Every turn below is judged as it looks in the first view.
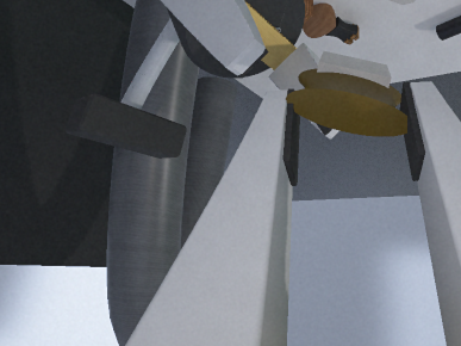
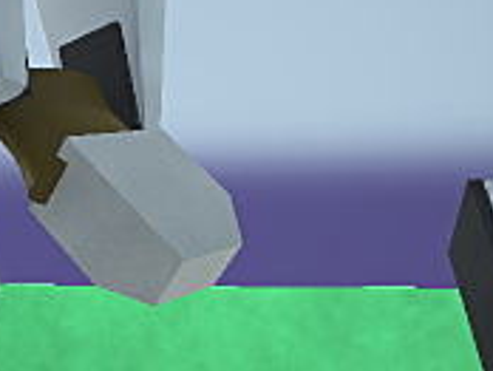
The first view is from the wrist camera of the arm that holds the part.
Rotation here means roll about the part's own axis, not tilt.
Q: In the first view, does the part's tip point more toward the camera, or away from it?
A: away

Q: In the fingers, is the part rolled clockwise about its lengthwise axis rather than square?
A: yes

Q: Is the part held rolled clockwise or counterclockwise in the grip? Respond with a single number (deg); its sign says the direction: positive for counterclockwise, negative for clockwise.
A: -15.9
